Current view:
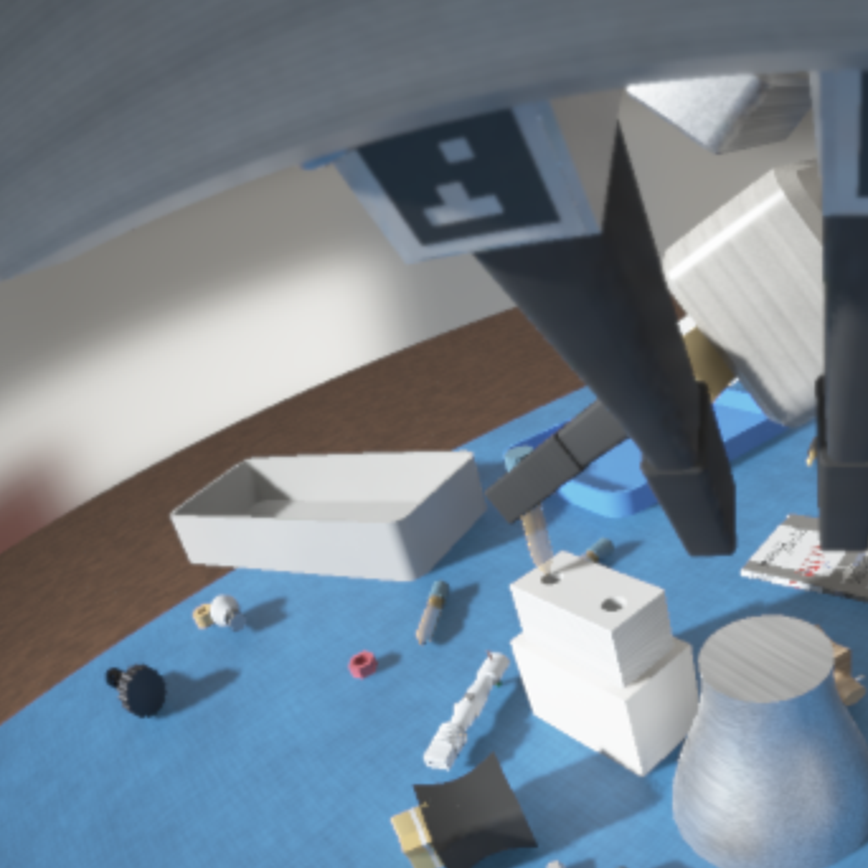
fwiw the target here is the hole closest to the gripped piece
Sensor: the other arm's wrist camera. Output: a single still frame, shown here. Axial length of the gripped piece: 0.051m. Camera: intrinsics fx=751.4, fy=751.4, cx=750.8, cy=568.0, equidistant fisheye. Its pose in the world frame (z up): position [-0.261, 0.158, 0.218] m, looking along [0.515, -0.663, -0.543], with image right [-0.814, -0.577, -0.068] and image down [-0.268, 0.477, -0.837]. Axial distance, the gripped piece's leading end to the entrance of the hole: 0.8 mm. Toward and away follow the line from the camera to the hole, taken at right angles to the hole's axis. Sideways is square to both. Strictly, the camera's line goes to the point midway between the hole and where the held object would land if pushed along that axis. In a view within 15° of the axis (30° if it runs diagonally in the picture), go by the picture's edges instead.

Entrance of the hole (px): [552, 578]
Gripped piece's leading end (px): [546, 573]
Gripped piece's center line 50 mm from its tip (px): [518, 455]
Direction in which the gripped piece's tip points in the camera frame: [0.07, 0.84, 0.54]
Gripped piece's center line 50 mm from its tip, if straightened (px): [518, 455]
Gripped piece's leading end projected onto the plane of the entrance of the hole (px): [547, 575]
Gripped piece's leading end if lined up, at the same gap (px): [551, 576]
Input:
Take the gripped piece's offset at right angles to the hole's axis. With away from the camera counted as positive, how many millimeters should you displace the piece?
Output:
-3 mm
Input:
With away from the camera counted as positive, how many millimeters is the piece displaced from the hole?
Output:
3 mm
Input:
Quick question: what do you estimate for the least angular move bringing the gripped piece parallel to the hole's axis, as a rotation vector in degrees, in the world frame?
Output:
[0, 0, 0]
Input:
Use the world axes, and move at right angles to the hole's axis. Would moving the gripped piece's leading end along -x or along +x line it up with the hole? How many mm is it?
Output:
-x, 3 mm
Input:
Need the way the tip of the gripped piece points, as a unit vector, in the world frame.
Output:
[0.00, 0.00, -1.00]
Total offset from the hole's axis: 3 mm
